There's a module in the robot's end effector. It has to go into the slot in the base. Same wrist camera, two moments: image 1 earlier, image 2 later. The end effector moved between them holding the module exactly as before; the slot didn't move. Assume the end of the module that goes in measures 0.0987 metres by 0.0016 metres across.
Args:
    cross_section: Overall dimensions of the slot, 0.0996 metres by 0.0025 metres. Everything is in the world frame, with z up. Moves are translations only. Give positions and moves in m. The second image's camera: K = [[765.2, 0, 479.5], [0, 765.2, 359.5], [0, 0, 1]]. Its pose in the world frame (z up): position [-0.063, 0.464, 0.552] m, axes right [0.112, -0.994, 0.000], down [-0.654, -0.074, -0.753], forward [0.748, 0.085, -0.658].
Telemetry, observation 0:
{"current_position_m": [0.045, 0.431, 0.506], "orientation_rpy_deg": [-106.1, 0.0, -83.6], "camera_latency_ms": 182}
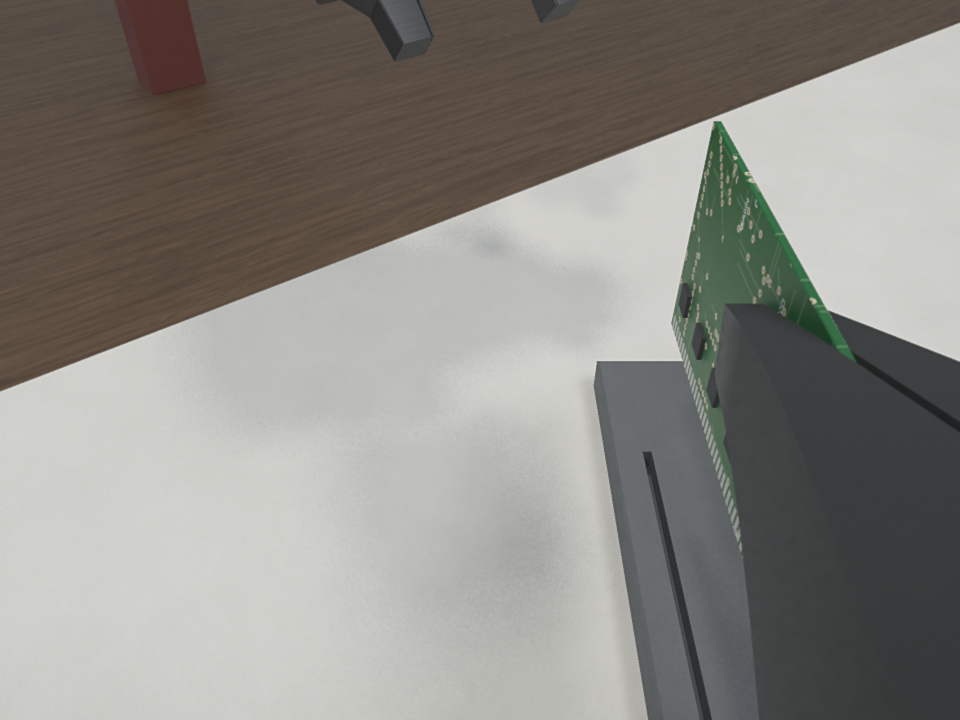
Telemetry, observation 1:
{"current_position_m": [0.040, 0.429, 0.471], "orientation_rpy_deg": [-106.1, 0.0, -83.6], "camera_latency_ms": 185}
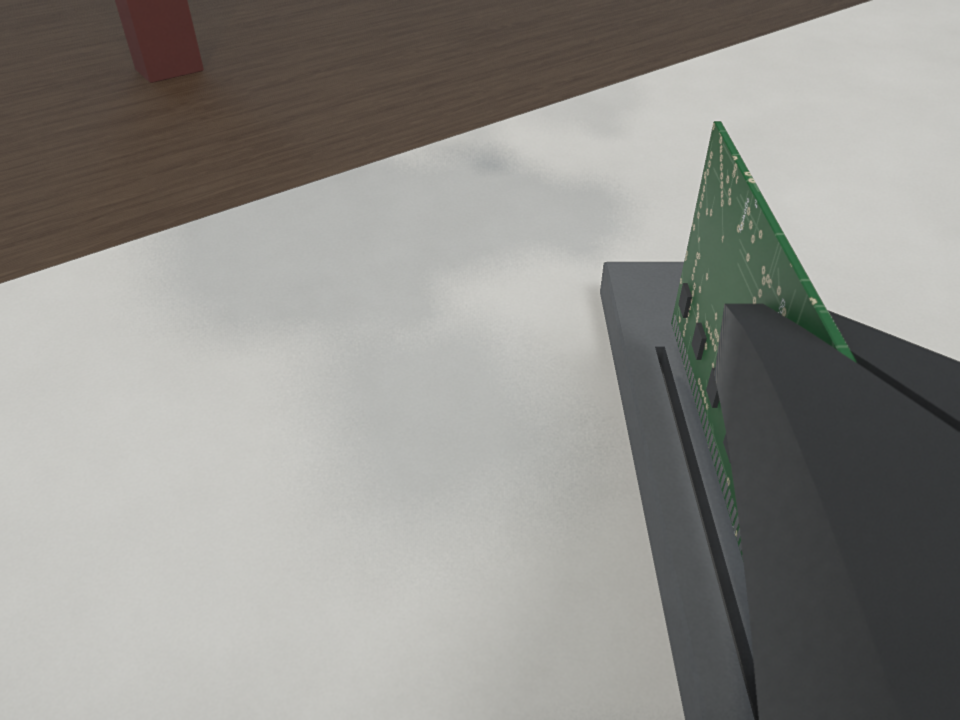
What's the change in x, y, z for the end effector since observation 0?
[-0.005, -0.002, -0.035]
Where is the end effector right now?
[0.040, 0.429, 0.471]
